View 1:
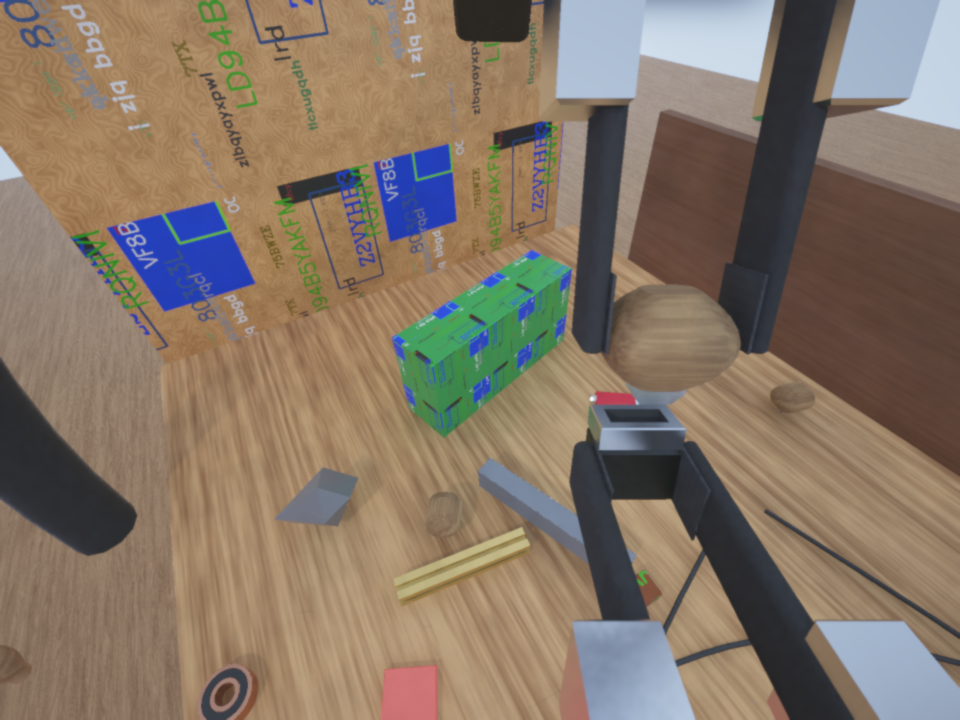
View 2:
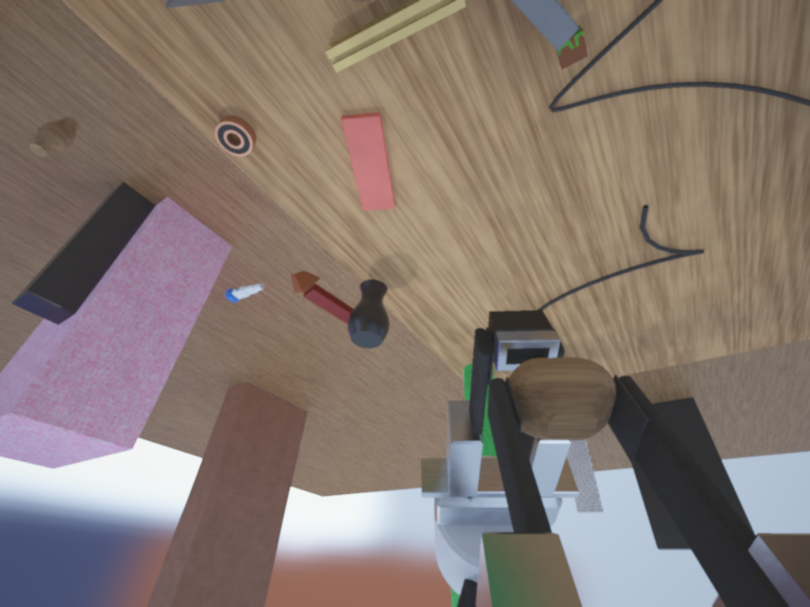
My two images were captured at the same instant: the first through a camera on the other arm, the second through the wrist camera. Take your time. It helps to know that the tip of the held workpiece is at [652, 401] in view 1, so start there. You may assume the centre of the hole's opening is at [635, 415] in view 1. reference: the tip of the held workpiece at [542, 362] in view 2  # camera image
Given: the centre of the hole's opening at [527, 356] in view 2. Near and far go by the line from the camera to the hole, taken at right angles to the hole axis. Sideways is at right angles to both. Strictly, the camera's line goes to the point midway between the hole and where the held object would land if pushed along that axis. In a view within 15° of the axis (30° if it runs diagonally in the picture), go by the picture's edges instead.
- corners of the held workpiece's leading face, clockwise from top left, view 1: [635, 398], [666, 398], [671, 404], [639, 404]
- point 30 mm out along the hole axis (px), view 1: [650, 315]
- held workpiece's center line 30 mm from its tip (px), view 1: [669, 298]
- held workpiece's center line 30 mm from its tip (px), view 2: [569, 421]
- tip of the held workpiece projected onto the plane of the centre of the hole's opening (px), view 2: [538, 355]
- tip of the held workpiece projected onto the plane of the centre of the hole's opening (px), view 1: [650, 415]
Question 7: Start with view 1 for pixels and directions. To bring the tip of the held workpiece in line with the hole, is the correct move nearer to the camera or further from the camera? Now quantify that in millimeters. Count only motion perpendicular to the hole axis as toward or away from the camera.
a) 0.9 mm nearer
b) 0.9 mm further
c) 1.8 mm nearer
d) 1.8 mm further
c
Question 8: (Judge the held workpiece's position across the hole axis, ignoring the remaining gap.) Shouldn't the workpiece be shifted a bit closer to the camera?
Yes
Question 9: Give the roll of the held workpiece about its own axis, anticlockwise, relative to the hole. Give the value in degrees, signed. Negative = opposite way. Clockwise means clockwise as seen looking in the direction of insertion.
0.0
